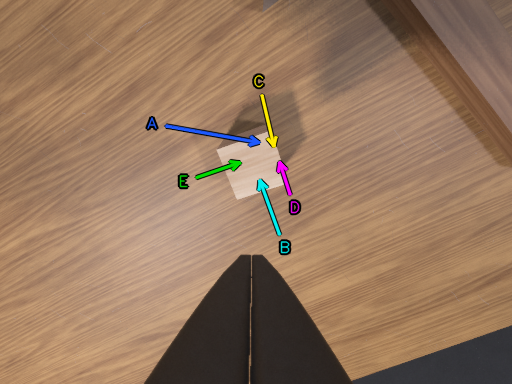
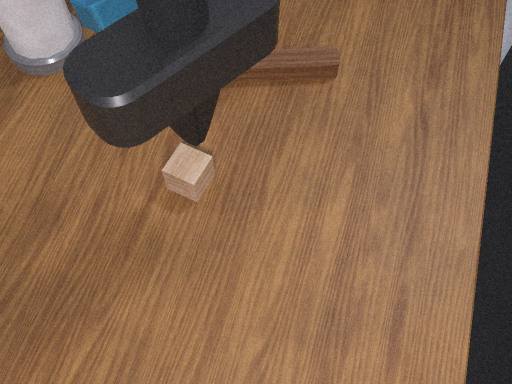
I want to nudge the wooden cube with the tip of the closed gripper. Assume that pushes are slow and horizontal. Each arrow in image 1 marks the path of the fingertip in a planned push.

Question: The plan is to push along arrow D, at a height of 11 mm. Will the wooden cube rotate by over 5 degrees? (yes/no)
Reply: yes
